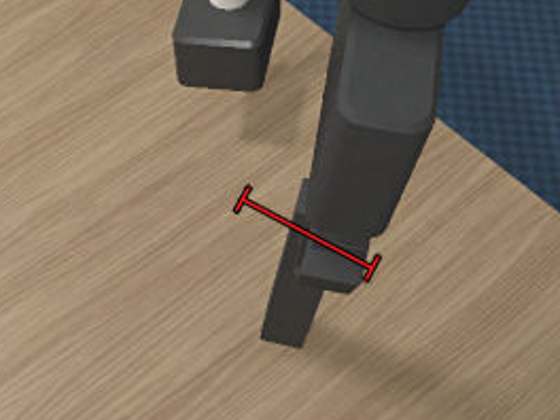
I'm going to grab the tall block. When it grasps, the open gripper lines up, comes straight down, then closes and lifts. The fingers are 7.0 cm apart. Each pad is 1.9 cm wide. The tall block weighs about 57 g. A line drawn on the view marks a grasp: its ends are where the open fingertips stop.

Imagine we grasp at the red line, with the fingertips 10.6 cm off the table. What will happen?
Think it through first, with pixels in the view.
Open fingertips: [242, 199] and [372, 268]
Way in: clear.
The fingers overlap it by 2.3 cm from their tips.
Width at the pads: 2.9 cm
Once gripped, the pads press on it head-on.
Weight: about 57 g
Center of mass: [302, 272], 0.5 cm horizontally from the middle of where it's gripped
The pads can hold that.
Answer: It's held firmly, and lifts cleanly.
